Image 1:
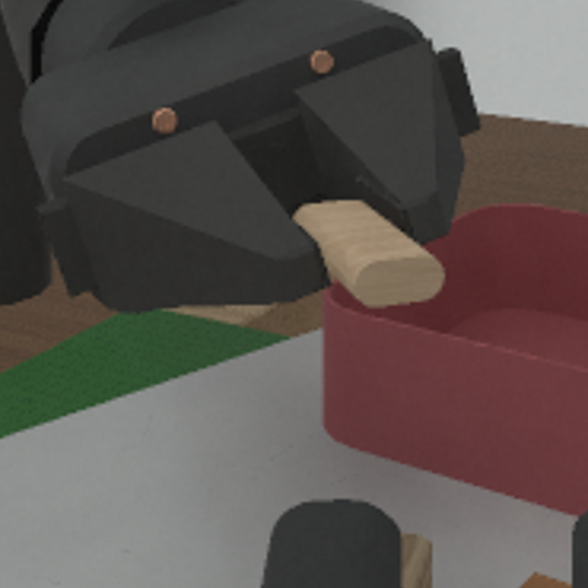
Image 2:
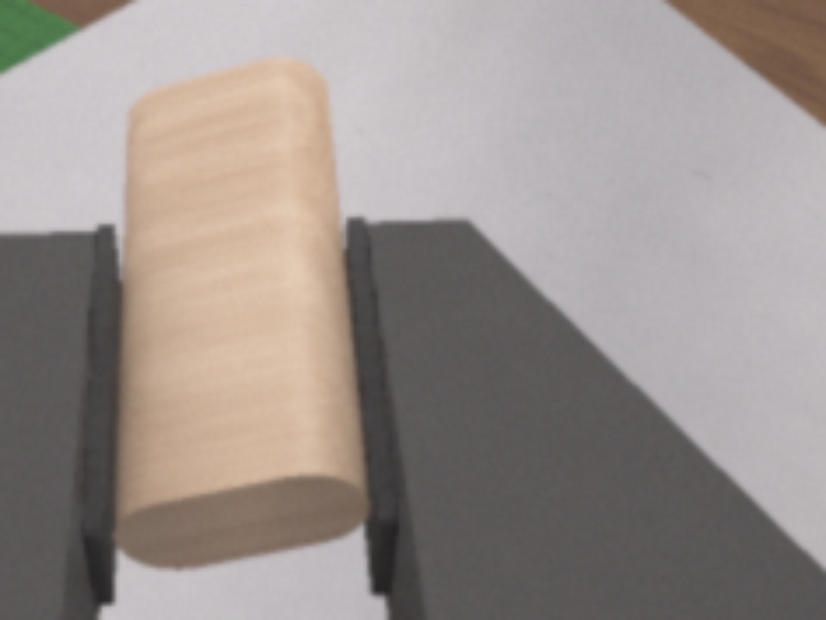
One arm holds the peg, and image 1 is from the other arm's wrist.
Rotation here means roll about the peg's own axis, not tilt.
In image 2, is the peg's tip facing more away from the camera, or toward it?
away

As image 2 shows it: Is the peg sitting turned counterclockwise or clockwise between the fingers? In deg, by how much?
17.0° counterclockwise

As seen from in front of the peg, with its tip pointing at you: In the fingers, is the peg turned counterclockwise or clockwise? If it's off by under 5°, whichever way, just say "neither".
clockwise

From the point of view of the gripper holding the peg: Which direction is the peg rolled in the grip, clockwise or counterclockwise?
counterclockwise
